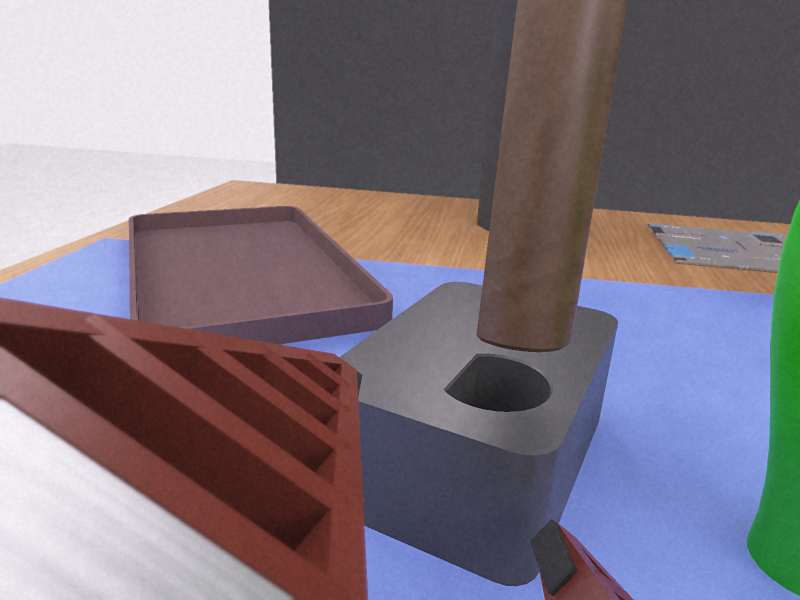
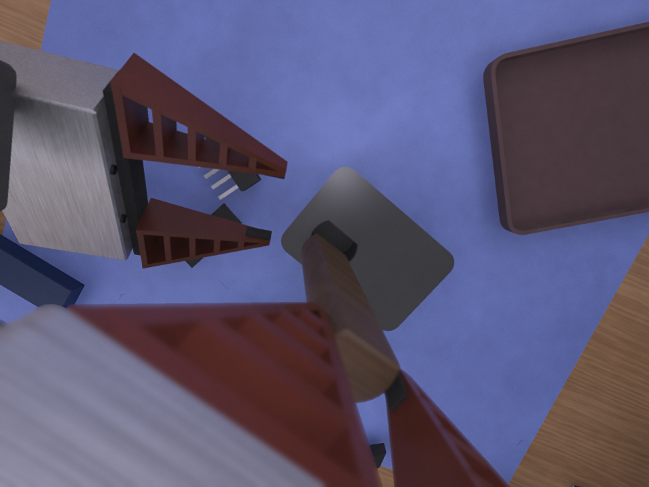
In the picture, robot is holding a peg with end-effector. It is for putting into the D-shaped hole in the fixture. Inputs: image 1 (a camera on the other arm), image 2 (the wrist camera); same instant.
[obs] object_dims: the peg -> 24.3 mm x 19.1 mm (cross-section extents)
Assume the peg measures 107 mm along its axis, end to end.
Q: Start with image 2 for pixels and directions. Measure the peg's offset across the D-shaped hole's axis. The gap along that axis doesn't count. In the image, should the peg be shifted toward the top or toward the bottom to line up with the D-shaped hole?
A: Toward the top
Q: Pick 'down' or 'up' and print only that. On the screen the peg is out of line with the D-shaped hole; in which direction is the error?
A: down
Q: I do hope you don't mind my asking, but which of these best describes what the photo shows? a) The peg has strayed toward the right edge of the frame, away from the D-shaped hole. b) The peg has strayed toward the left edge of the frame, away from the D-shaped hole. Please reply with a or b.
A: b
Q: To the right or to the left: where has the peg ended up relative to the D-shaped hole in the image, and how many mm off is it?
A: To the left, 5.3 mm
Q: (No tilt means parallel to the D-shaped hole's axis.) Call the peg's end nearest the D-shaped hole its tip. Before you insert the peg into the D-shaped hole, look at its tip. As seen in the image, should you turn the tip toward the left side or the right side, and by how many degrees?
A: The right side, 8 degrees
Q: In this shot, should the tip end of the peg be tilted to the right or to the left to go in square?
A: It should be tilted to the right.
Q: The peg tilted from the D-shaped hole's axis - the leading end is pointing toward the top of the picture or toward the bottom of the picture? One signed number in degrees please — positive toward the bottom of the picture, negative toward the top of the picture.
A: -5
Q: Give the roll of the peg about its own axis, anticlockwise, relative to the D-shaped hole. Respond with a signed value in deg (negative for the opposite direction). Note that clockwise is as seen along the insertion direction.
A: 1
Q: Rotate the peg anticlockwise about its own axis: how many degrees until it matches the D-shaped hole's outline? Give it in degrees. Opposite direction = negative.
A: -1
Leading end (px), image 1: (517, 336)
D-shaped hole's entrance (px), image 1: (494, 380)
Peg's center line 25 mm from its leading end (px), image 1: (532, 230)
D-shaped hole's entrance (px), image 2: (333, 244)
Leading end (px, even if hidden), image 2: (323, 253)
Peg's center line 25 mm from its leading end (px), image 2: (328, 269)
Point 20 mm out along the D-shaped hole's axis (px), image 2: (332, 251)
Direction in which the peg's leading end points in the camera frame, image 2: [-0.10, -0.27, 0.96]
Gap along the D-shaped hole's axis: 14.5 mm
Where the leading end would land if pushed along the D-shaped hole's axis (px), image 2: (324, 248)
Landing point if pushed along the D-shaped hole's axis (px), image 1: (510, 390)
